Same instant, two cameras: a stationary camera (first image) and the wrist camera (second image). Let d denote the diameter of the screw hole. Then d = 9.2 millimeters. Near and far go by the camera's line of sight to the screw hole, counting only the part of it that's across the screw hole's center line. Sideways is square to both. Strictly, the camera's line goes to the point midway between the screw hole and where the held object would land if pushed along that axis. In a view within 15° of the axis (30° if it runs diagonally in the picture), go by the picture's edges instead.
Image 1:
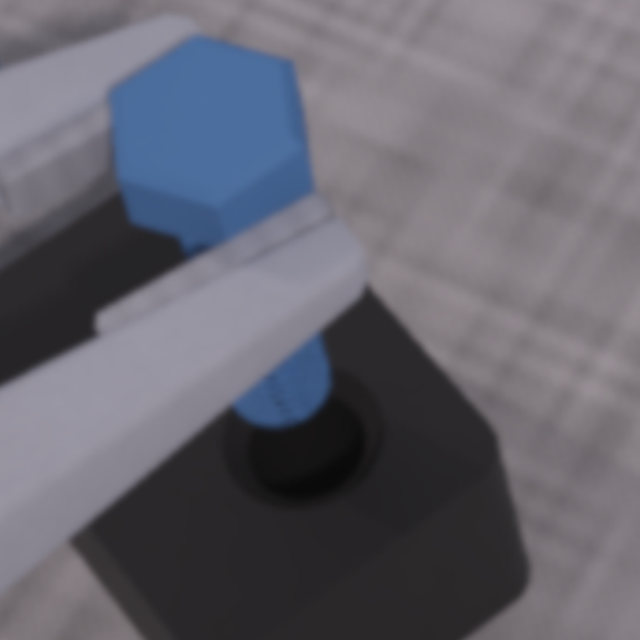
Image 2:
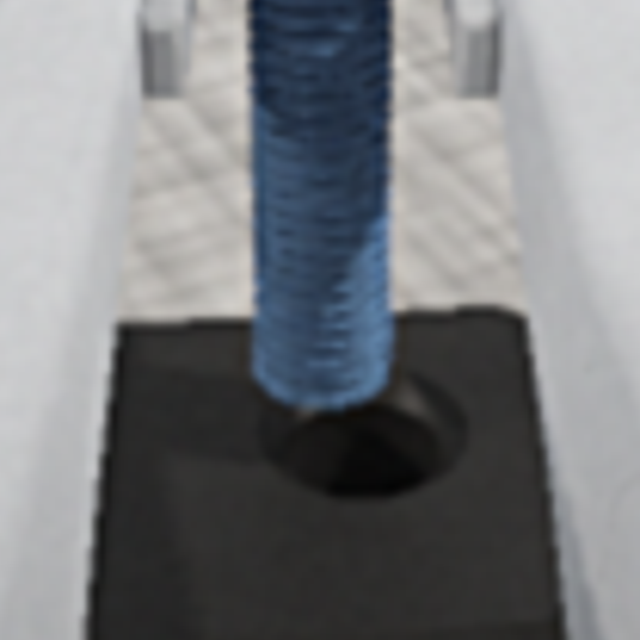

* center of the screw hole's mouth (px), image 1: [303, 435]
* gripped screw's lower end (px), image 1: [279, 383]
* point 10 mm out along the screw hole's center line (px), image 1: [280, 372]
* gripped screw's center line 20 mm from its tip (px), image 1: [239, 239]
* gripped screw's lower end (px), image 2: [322, 370]
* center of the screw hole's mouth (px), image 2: [363, 430]
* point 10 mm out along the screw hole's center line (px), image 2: [363, 301]
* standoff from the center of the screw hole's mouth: 4.6 mm
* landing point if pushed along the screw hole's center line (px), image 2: [323, 428]
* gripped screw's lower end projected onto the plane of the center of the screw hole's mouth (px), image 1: [289, 412]

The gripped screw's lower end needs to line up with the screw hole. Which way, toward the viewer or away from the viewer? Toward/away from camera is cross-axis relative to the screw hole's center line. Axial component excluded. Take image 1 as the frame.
toward

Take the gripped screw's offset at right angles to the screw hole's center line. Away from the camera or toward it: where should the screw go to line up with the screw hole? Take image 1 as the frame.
Toward it

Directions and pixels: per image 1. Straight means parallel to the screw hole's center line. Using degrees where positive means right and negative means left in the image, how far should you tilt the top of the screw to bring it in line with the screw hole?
-2°

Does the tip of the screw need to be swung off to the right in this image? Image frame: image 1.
Yes.

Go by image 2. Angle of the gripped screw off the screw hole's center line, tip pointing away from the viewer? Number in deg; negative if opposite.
-2

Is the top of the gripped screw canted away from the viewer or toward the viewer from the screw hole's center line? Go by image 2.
away

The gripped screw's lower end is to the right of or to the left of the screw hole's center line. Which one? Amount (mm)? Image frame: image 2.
left, 2.4 mm

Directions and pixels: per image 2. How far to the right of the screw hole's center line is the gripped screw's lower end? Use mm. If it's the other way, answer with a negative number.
-2.4
